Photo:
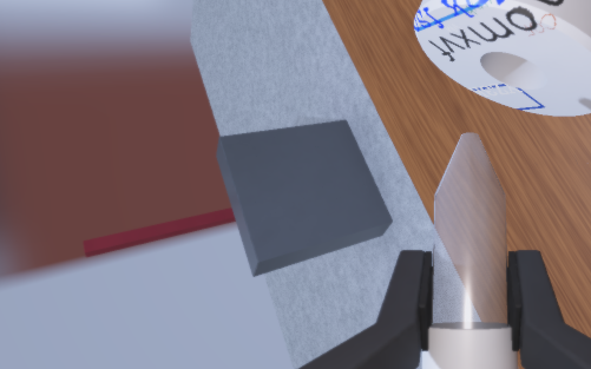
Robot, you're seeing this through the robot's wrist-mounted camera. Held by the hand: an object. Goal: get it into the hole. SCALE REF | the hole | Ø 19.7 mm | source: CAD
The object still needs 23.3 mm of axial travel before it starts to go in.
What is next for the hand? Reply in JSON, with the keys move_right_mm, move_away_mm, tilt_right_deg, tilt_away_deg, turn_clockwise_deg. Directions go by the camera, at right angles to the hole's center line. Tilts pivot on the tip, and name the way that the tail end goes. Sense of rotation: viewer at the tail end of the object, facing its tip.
{"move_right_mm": 4.6, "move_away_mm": 5.0, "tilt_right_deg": -21, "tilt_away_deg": 3, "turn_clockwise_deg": 0}
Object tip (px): (470, 135)
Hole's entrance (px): (513, 71)
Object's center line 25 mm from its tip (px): (470, 235)
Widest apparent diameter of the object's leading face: 17 px
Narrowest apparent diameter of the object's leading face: 5 px
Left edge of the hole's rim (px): (480, 59)
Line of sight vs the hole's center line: 64.7°
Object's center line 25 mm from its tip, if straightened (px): (433, 228)
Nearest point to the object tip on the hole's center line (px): (484, 146)
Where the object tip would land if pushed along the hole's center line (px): (500, 58)
